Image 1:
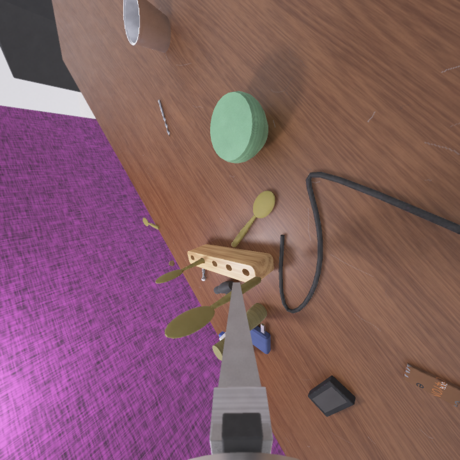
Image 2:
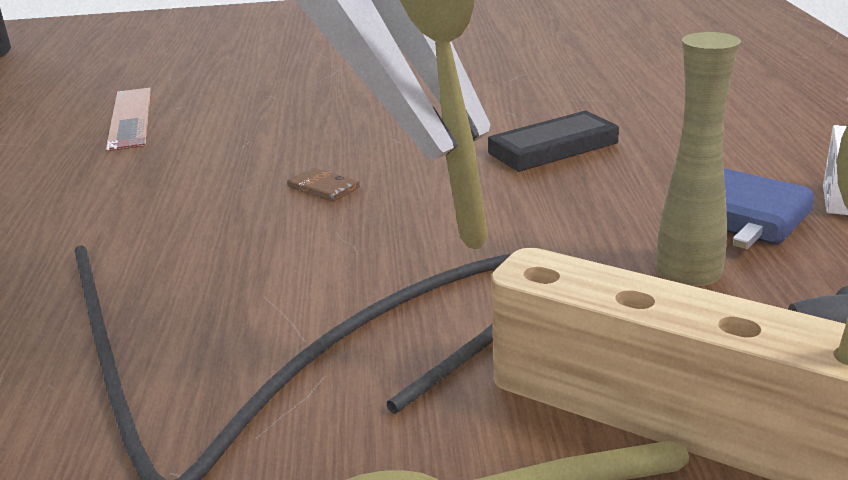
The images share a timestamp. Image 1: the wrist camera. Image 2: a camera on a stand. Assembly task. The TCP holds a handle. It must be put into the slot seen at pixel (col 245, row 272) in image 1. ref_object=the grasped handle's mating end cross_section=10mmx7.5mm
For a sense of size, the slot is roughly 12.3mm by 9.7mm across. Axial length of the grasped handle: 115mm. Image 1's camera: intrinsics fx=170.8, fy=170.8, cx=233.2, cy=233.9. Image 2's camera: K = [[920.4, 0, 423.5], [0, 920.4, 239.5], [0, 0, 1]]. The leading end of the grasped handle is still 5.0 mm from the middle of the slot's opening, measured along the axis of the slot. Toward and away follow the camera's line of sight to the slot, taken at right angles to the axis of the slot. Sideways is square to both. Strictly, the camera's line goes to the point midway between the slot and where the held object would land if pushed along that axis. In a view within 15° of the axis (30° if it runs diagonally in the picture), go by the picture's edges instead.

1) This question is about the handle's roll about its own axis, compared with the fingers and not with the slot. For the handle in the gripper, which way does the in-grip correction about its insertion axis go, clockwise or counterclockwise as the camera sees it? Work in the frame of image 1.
clockwise

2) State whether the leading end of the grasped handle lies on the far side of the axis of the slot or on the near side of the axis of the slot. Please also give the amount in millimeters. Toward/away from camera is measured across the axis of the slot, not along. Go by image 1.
19.6 mm to the near side

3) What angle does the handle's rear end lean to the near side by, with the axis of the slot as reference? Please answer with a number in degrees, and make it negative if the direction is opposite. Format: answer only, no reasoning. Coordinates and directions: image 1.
7

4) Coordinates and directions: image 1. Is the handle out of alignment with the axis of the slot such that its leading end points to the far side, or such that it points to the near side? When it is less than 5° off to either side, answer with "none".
Far side

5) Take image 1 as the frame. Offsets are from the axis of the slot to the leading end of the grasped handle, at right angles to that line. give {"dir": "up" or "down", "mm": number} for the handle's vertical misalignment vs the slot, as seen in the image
{"dir": "down", "mm": 15.7}

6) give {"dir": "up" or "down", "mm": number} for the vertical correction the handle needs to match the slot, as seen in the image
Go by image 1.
{"dir": "up", "mm": 15.7}
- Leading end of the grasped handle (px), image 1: (259,278)
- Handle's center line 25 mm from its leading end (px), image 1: (246,286)
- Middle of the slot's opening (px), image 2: (541,275)
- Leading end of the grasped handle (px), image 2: (475,244)
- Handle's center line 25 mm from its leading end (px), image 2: (464,182)
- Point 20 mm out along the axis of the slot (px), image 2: (541,221)
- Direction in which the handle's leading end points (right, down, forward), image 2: [0.16, 0.82, 0.55]
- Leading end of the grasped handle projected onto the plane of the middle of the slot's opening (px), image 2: (475,257)
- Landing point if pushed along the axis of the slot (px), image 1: (261,276)
